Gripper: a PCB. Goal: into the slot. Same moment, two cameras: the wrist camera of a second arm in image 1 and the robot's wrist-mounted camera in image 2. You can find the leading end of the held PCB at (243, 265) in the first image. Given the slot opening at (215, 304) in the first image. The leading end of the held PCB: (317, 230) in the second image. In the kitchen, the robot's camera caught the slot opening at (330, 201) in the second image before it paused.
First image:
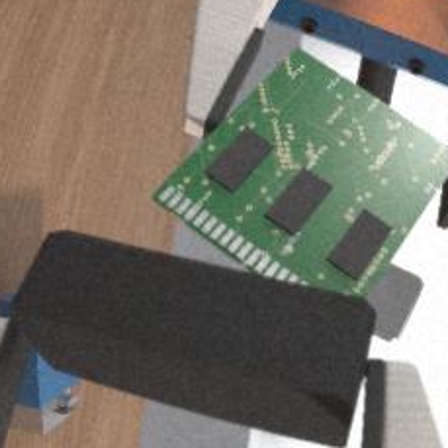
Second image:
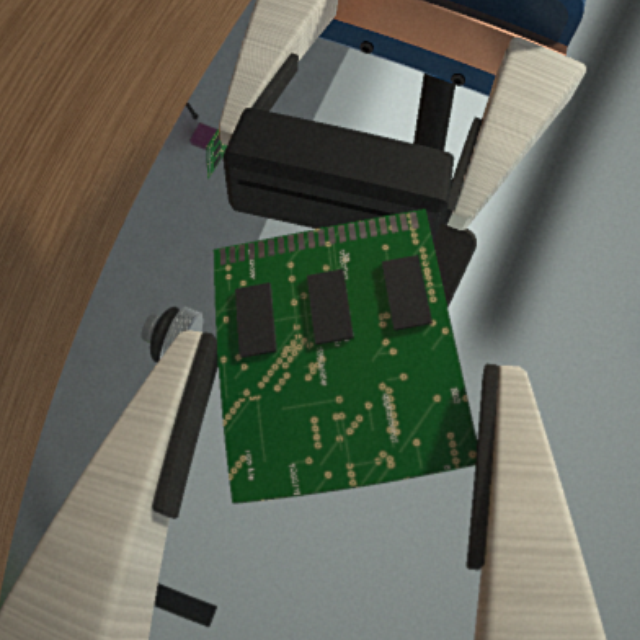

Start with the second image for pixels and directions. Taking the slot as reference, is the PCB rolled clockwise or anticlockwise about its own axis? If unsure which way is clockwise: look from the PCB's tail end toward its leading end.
anticlockwise

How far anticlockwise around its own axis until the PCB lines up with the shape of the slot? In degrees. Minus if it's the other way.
-14.1

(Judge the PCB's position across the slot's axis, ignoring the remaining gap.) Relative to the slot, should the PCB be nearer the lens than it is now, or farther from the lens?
Farther

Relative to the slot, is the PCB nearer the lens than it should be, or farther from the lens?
Nearer

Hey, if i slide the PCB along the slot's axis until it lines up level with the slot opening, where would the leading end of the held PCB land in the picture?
(332, 178)

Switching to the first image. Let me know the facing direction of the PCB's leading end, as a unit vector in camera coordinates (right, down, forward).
[-0.56, 0.69, -0.46]

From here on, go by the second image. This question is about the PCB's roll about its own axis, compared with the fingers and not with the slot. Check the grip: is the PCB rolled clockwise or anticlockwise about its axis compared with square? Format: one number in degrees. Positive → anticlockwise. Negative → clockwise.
-0.8

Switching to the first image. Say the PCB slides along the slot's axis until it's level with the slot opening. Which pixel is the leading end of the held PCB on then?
(220, 328)

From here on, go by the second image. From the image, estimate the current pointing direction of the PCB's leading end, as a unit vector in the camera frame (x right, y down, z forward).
[-0.20, -0.88, 0.43]

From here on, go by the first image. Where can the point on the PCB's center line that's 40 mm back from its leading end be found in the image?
(357, 125)

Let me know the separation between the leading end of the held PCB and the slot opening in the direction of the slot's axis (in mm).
13 mm

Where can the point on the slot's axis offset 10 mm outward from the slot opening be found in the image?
(234, 253)

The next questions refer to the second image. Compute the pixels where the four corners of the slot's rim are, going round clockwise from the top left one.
(236, 178), (426, 221), (424, 225), (237, 184)

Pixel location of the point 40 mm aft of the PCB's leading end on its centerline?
(346, 437)
